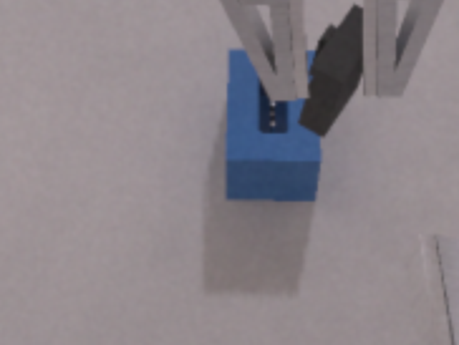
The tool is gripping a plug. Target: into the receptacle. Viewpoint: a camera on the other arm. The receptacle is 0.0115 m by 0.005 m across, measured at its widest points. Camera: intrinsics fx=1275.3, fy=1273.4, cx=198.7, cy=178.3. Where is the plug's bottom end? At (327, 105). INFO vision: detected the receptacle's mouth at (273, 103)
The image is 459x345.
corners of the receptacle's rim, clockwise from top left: (258, 74), (288, 75), (288, 133), (258, 132)
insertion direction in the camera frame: [0.01, 0.49, 0.87]
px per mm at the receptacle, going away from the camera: 5.1
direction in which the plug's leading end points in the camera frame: [-0.09, 0.48, 0.88]
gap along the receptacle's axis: 19 mm
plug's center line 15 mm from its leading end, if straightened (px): (336, 45)
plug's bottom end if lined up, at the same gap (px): (278, 35)
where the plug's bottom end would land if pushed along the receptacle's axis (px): (319, 169)

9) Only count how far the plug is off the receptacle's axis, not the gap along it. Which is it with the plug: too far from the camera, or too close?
Too close to the camera, 12 mm.

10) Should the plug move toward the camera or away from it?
away

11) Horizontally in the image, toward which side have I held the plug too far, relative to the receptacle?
The right.

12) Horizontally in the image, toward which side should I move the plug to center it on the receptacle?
The left.

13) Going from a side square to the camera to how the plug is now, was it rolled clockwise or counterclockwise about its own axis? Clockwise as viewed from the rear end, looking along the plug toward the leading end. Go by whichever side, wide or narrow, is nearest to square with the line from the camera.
clockwise

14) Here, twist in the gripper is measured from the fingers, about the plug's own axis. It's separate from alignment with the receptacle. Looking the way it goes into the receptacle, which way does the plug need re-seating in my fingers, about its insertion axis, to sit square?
Counterclockwise

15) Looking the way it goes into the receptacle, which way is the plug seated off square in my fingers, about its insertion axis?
Clockwise

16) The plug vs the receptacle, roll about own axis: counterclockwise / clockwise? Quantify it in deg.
clockwise, 29.7°

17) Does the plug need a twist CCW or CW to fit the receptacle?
It needs a 29.7° twist CCW.
